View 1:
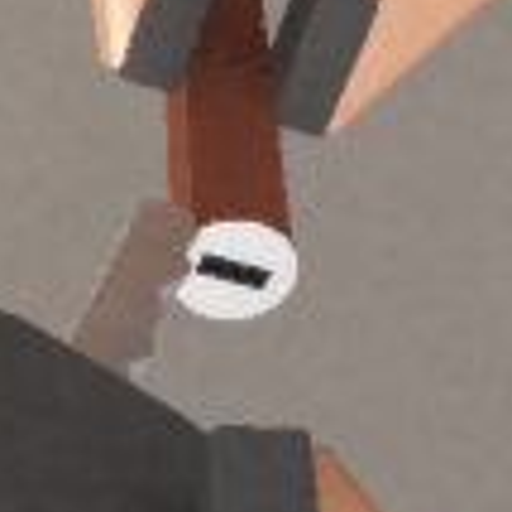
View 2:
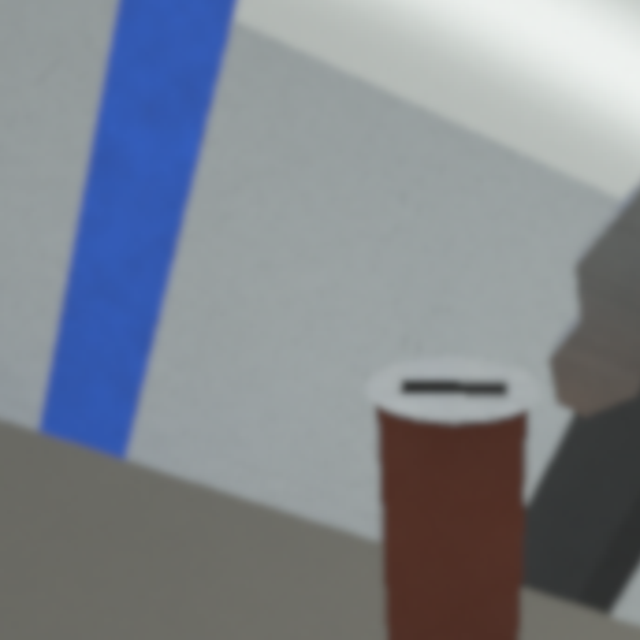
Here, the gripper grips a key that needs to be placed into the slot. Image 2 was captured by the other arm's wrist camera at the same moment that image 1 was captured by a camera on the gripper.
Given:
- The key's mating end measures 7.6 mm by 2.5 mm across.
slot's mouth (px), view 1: (233, 271)
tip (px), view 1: (175, 217)
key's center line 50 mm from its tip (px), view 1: (45, 500)
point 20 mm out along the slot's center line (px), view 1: (244, 410)
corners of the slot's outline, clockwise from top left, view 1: (203, 250), (274, 270), (262, 291), (192, 272)
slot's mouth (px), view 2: (454, 388)
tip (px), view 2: (573, 402)
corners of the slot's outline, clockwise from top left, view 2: (402, 379), (507, 382), (507, 397), (399, 394)
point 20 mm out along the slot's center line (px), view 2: (453, 99)
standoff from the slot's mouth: 1 mm
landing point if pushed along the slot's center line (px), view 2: (572, 420)
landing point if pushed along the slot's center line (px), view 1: (174, 208)

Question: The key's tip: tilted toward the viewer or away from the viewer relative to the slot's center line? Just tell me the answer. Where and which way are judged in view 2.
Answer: away

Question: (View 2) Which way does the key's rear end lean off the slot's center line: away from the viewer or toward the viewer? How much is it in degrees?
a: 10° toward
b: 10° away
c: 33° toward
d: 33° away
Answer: a

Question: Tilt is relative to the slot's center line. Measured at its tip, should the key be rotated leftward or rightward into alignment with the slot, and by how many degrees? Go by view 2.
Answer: Rightward, 17°

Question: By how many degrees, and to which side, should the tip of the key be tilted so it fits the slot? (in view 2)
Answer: 17° to the right

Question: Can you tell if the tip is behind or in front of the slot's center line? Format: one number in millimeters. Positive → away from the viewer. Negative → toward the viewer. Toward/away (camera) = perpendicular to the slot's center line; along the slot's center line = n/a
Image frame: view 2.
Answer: -6

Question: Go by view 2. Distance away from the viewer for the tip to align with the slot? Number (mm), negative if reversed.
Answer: +6

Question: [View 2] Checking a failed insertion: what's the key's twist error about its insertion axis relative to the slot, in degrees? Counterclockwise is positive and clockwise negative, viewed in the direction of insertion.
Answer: -8°

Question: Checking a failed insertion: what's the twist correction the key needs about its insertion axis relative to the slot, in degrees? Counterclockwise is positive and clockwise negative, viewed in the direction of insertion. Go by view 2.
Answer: 8°

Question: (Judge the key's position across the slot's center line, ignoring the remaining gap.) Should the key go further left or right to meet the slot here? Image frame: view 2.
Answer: left

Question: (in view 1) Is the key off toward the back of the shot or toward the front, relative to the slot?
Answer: Toward the front
